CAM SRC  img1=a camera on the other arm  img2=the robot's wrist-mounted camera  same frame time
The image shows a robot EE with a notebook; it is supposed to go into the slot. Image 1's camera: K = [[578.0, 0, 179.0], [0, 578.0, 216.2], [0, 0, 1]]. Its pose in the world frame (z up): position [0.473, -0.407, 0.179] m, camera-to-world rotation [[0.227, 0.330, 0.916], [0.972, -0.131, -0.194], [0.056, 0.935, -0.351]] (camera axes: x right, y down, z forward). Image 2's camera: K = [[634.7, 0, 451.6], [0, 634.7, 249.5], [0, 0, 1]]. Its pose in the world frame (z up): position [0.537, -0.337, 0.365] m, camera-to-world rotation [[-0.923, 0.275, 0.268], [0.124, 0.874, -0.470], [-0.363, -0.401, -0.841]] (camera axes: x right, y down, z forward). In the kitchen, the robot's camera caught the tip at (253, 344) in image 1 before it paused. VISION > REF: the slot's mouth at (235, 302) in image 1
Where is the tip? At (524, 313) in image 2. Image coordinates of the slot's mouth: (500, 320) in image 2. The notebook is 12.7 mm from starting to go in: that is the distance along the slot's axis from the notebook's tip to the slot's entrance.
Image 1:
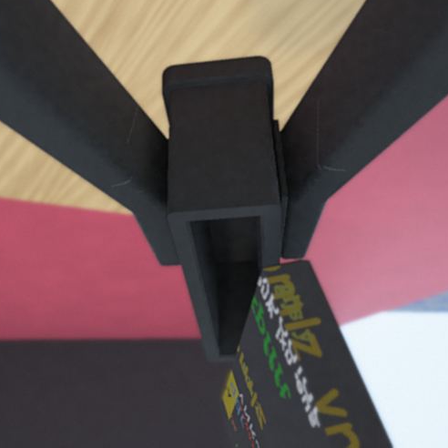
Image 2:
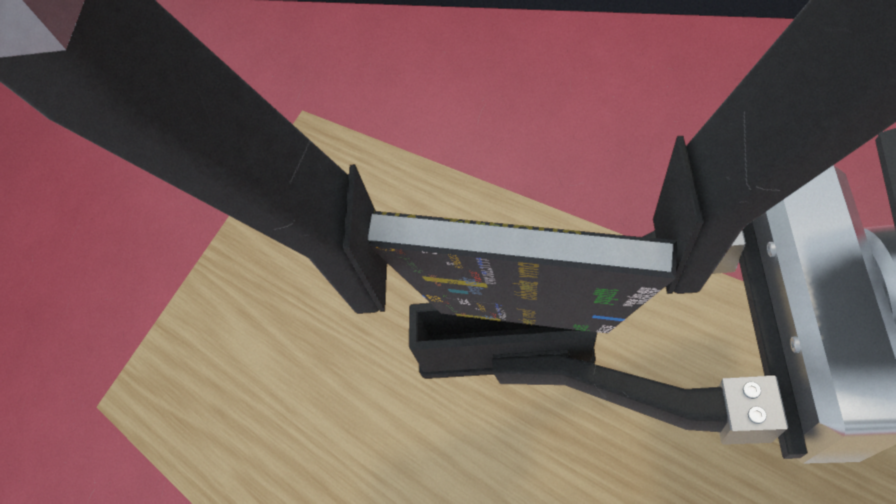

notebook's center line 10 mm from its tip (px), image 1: (272, 398)
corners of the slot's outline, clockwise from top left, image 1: (188, 222), (260, 217), (266, 354), (219, 357)
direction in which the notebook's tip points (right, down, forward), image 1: [-0.24, -0.78, 0.57]
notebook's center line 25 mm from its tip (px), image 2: (523, 302)
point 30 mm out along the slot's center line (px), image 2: (494, 286)
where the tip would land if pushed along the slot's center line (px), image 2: (525, 326)
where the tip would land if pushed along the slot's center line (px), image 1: (248, 281)
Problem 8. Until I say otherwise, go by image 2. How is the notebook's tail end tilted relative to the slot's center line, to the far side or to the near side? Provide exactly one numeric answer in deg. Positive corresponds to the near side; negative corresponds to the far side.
14.2
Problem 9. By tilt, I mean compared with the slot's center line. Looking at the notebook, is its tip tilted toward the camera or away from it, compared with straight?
away
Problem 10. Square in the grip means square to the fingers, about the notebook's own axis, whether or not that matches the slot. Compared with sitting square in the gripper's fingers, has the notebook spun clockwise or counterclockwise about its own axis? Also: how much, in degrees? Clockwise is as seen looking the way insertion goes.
clockwise, 10.3°
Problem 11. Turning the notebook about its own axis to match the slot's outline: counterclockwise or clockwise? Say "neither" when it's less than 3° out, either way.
counterclockwise
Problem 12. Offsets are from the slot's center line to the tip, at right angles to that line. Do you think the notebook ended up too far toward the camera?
Yes
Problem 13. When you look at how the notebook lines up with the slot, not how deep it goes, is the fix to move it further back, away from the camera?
Yes
